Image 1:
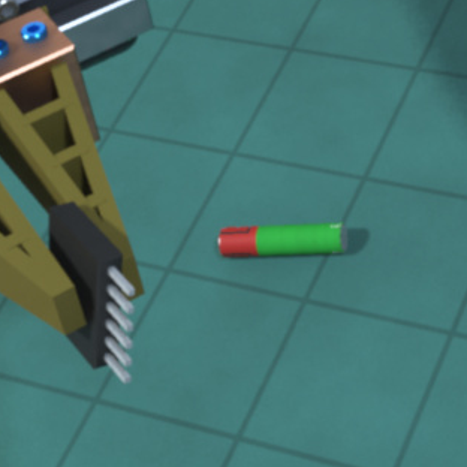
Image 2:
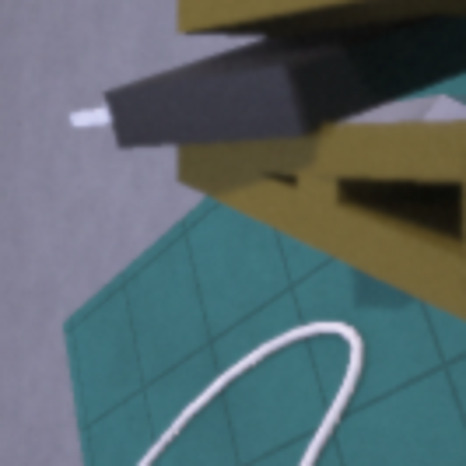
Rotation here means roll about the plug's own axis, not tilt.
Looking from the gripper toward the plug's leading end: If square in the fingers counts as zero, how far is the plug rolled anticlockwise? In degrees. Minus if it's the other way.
+16.6

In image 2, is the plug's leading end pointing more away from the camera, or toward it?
Away

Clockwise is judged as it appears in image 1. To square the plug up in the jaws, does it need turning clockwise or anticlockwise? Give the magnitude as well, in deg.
Anticlockwise, 16.6°

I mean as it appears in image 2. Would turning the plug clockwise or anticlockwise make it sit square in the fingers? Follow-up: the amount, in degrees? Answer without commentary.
Clockwise, 16.6°
